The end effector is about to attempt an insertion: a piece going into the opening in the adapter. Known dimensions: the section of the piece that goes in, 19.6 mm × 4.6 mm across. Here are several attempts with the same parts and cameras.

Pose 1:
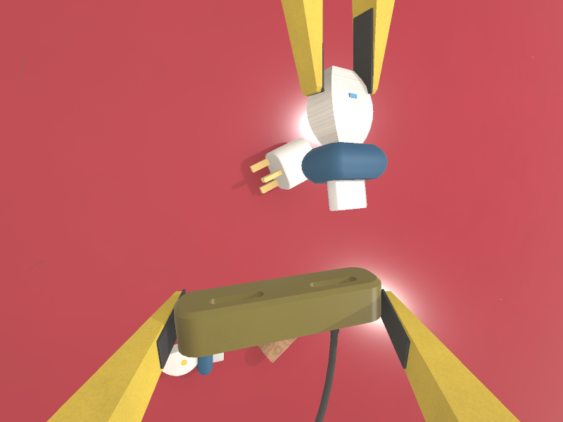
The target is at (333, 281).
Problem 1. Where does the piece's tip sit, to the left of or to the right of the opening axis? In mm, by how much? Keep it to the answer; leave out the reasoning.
Right, 6 mm
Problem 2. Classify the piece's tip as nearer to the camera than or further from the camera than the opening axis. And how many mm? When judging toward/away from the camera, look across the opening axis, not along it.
Further, 7 mm
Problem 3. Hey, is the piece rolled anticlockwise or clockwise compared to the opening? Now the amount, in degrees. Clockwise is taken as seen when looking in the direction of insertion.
Anticlockwise, 20°
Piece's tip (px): (348, 209)
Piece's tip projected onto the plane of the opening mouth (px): (349, 275)
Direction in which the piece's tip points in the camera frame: [0.09, 1.00, 0.00]

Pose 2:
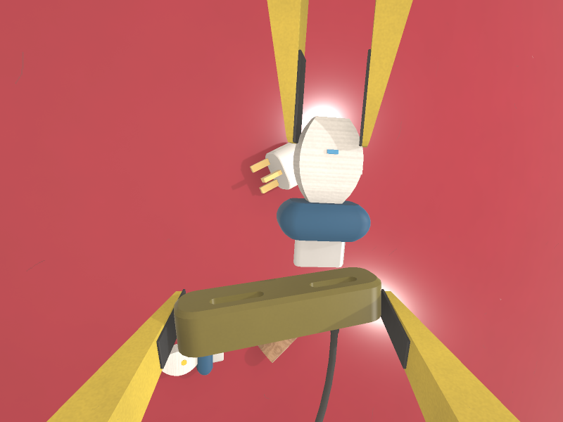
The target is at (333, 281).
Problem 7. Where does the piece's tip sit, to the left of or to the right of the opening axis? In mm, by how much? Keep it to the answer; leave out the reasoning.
Left, 6 mm
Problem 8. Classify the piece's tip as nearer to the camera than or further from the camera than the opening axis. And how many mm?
Nearer, 3 mm
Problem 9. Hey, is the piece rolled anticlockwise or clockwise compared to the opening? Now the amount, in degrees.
Clockwise, 9°
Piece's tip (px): (318, 265)
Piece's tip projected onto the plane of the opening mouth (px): (318, 284)
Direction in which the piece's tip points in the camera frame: [-0.06, 0.98, 0.16]

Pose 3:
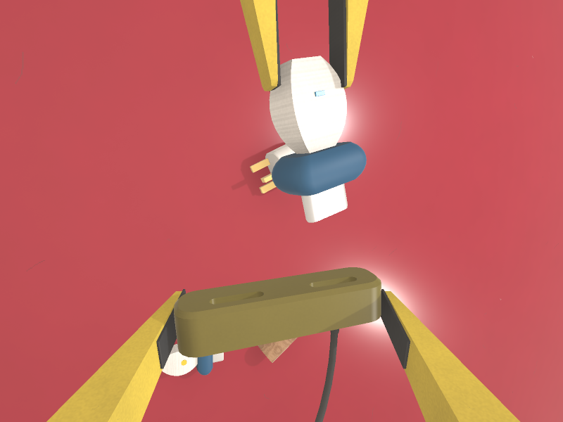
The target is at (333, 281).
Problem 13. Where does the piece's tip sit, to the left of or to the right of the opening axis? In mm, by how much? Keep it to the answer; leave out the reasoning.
Left, 2 mm
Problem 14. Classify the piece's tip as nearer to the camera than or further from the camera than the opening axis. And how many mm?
Nearer, 1 mm
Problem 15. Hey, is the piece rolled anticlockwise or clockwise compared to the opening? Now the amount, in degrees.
Anticlockwise, 17°
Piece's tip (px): (327, 214)
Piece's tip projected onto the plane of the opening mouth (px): (329, 282)
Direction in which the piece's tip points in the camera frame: [0.21, 0.94, 0.27]

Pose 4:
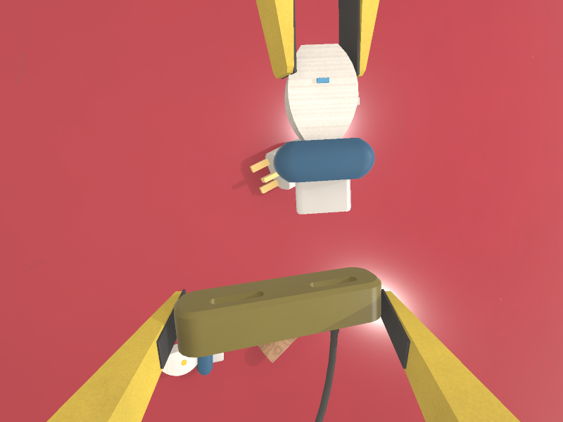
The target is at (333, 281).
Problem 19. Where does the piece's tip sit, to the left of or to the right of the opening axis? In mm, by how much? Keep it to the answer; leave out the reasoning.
Left, 3 mm
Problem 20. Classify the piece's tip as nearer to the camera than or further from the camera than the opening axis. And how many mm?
Nearer, 9 mm
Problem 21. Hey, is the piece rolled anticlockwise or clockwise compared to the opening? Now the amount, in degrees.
Clockwise, 12°
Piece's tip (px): (323, 211)
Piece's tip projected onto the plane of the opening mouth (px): (325, 290)
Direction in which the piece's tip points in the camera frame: [0.06, 0.99, 0.15]

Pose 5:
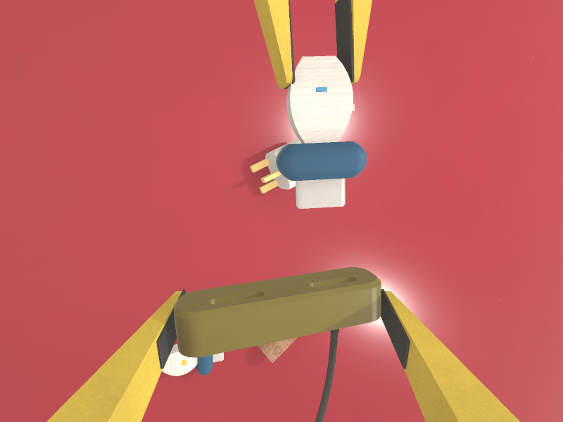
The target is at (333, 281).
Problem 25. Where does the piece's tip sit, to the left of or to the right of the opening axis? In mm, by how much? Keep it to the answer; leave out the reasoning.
Left, 4 mm
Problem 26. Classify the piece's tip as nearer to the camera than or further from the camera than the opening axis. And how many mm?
Further, 5 mm
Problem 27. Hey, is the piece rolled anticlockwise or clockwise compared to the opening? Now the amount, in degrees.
Clockwise, 12°
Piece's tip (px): (320, 206)
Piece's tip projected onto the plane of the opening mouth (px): (322, 276)
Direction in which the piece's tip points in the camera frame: [0.05, 0.98, 0.19]

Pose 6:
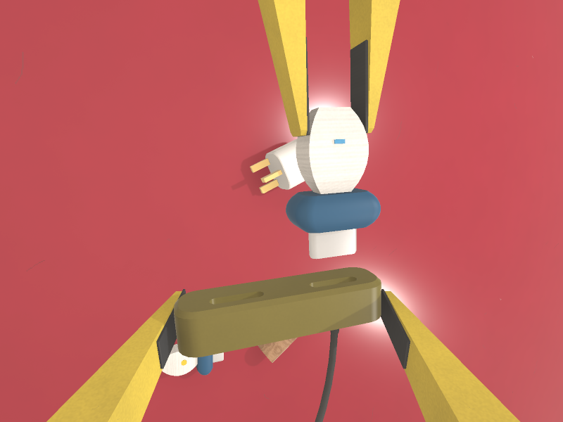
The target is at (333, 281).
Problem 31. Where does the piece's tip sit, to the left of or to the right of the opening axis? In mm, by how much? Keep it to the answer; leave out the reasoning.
0 mm
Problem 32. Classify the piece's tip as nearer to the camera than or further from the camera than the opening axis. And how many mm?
0 mm
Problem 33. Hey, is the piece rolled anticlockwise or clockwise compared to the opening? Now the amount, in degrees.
0°
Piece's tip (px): (333, 254)
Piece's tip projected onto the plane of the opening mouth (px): (333, 281)
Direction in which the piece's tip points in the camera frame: [0.05, 0.98, 0.19]

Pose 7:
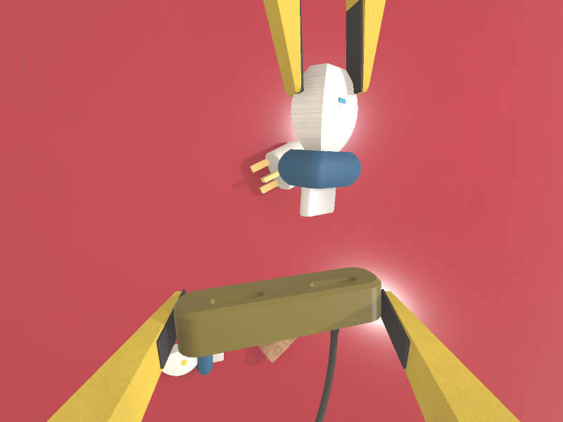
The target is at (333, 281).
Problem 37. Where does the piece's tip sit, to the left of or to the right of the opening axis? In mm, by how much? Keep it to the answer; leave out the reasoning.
Left, 6 mm
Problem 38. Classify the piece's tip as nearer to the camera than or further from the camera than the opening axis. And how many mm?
Further, 6 mm
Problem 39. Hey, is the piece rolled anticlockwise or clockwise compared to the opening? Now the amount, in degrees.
Anticlockwise, 31°
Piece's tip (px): (317, 213)
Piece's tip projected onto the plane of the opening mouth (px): (319, 275)
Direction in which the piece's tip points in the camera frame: [-0.05, 0.98, 0.20]

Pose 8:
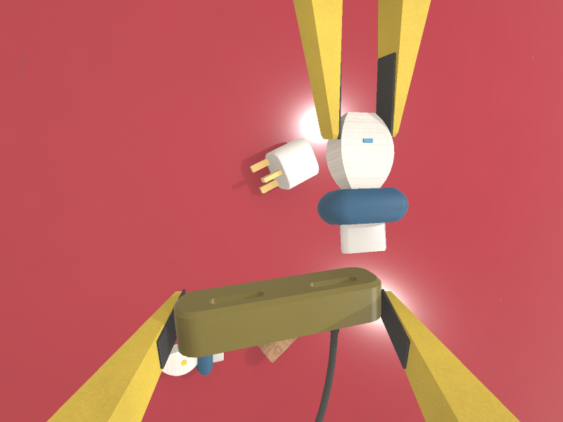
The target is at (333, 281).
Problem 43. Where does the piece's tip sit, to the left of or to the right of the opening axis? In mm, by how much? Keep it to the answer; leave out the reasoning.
Right, 12 mm
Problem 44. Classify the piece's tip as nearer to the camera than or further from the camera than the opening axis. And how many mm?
Further, 6 mm
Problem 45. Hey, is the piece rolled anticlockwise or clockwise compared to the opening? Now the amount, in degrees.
0°
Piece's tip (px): (364, 251)
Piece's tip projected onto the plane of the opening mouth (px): (364, 276)
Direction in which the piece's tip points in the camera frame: [0.05, 1.00, -0.01]
